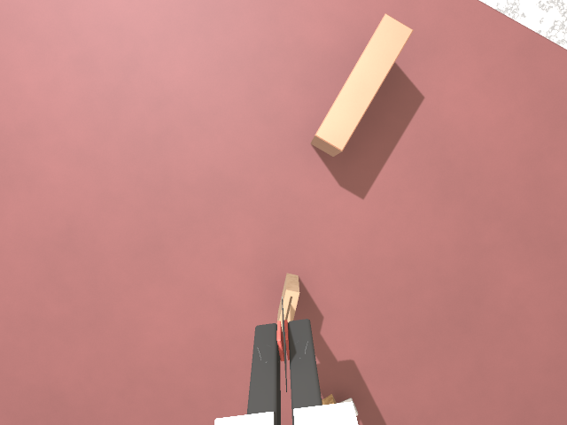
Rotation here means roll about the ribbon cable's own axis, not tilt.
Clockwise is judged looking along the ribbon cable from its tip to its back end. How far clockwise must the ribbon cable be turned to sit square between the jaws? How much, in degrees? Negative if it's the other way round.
+7.0
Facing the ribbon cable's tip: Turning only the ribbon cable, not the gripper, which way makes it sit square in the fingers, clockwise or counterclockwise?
Clockwise
